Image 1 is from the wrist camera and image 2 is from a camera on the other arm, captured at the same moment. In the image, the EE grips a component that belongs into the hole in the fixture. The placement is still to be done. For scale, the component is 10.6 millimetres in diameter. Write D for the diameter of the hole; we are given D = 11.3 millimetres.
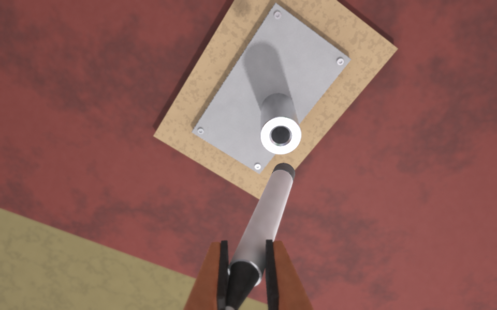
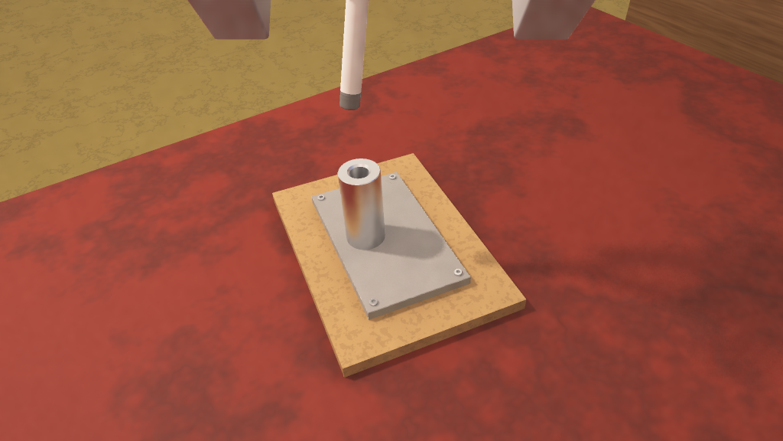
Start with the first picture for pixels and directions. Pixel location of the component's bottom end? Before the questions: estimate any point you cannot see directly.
[284, 171]
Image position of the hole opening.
[280, 136]
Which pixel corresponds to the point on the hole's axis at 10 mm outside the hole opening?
[281, 142]
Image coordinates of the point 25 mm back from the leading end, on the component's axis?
[274, 197]
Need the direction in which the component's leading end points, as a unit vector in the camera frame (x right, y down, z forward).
[0.27, -0.37, 0.89]
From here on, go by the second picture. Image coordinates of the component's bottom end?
[349, 107]
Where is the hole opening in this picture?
[359, 171]
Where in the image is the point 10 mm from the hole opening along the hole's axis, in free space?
[357, 156]
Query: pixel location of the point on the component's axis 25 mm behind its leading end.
[353, 59]
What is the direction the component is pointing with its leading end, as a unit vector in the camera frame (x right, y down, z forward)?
[-0.11, 0.84, 0.54]
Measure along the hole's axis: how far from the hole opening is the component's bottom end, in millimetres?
41 mm
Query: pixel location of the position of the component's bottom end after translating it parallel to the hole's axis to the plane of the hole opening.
[356, 170]
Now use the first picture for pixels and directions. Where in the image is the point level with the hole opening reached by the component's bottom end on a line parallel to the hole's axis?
[280, 138]
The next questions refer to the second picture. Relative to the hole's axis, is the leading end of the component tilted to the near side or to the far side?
Near side
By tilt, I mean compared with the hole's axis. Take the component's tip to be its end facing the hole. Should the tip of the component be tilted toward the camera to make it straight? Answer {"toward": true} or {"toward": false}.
{"toward": false}
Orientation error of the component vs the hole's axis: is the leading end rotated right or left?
Left
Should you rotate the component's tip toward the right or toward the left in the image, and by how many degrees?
Toward the right, 10°
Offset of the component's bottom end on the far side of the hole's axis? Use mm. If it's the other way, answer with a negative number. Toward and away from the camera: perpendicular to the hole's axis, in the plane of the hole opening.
1
